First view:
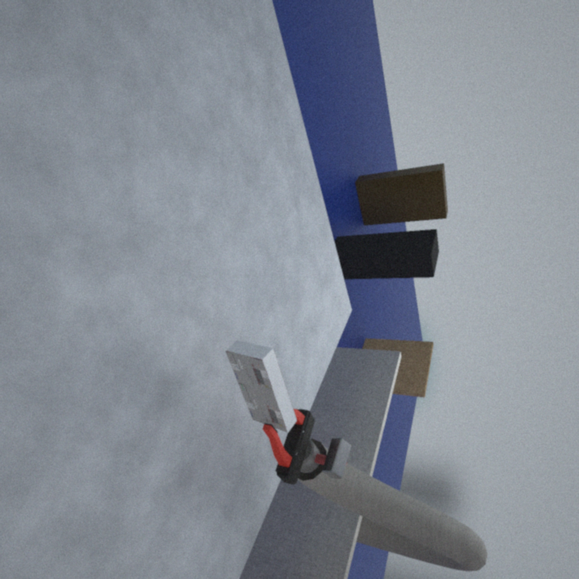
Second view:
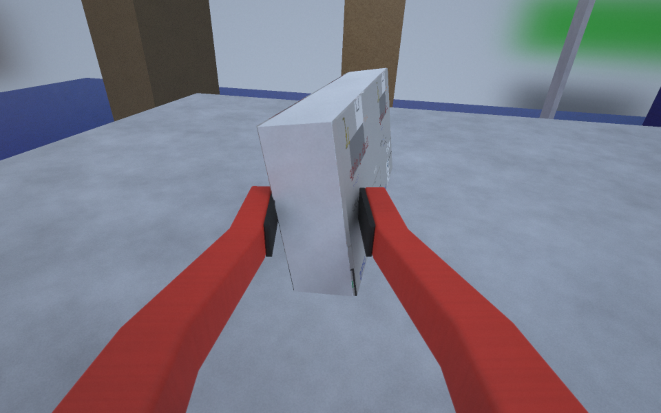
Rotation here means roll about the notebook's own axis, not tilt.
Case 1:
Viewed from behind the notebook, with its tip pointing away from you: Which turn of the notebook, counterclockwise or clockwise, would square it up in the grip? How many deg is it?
9° clockwise

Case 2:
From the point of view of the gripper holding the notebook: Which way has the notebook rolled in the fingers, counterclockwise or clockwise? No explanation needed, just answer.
counterclockwise

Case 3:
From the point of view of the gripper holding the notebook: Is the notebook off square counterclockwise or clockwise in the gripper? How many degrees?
9° counterclockwise

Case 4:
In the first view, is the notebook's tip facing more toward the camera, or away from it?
toward
